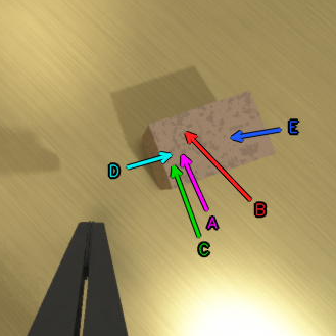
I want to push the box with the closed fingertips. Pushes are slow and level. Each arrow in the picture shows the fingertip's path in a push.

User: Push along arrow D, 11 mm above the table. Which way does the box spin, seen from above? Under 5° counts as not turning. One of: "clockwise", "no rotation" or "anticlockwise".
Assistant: no rotation
